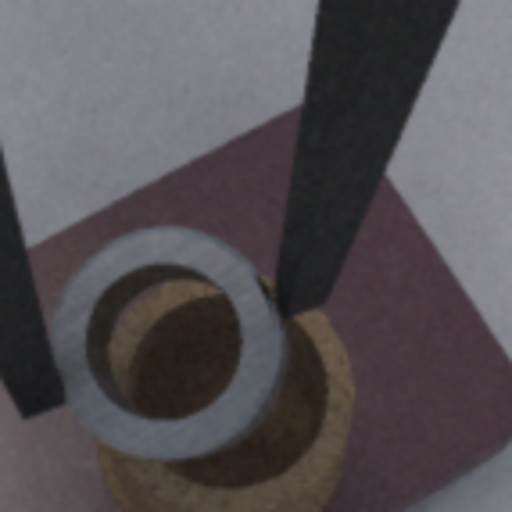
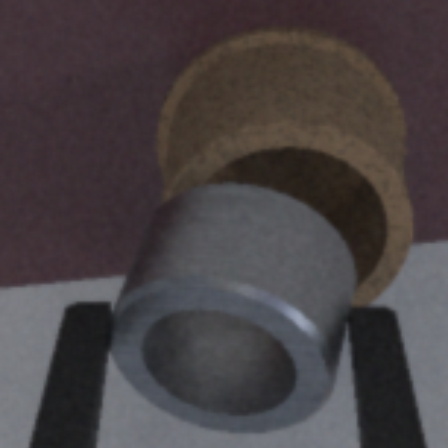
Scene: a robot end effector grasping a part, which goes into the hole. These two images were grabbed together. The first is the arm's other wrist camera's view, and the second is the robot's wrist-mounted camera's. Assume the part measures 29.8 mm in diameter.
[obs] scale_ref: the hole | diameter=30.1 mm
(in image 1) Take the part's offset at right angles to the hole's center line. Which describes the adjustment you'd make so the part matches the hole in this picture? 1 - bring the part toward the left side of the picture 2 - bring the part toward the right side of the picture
2
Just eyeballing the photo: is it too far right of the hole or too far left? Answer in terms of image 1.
It's too far left.
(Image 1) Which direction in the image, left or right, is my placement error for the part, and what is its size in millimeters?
Left, 7.1 mm
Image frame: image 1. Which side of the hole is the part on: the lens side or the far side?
the far side
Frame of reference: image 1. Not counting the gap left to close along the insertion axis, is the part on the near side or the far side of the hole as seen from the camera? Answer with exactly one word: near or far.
far
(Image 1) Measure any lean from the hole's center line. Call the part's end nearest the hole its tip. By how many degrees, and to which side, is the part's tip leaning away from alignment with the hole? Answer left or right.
7 degrees, right
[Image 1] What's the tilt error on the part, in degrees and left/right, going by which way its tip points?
7° right
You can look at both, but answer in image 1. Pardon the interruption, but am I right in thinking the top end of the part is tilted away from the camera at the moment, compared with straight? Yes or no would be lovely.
No
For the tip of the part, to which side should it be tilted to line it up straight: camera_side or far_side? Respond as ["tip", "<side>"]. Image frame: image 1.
["tip", "camera_side"]
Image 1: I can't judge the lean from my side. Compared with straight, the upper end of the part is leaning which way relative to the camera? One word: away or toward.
toward
